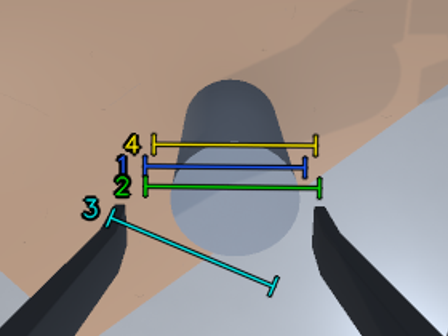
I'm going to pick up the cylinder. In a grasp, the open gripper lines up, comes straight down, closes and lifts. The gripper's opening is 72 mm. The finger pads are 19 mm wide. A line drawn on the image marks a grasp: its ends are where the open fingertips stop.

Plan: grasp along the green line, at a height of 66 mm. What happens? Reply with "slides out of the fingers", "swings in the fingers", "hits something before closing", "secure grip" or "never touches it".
secure grip
